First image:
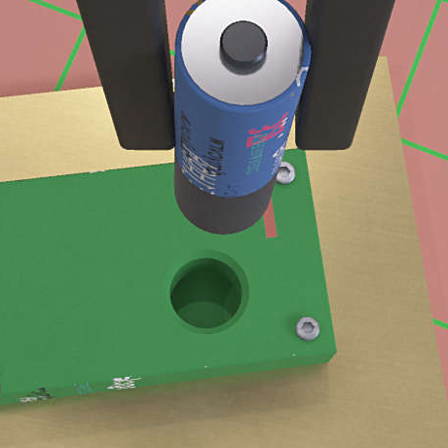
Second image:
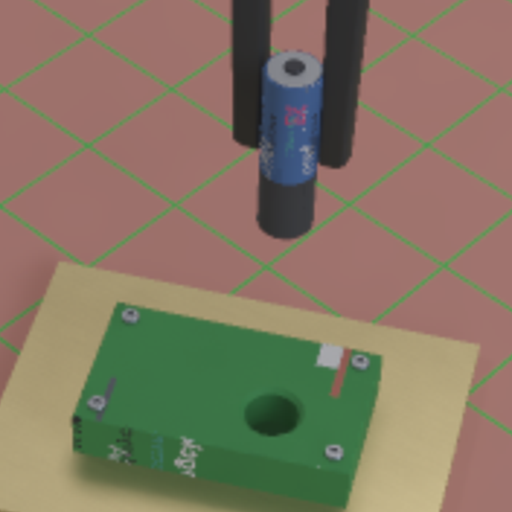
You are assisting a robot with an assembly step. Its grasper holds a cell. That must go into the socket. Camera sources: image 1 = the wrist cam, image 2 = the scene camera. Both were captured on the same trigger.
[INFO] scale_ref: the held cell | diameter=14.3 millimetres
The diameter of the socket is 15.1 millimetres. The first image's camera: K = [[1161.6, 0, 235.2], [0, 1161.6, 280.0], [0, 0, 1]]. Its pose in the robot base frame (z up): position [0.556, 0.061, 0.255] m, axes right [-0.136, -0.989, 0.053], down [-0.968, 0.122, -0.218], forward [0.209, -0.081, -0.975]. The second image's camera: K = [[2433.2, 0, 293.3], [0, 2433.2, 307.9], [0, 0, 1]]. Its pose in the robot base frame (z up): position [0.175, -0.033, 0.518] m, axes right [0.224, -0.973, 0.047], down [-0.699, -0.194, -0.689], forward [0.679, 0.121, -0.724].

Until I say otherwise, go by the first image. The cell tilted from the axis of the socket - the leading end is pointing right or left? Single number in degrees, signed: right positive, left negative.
0
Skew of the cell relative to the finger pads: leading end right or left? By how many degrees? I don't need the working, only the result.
Left, 3°
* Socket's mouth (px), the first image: (206, 291)
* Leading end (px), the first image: (222, 188)
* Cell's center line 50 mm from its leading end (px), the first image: (243, 46)
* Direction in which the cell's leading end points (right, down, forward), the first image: [-0.05, 0.22, 0.97]
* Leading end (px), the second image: (284, 220)
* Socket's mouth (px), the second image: (271, 411)
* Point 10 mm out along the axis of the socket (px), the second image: (273, 387)
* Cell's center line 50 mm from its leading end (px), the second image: (294, 69)
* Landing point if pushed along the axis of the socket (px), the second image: (272, 412)
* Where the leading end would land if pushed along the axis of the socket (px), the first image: (207, 292)
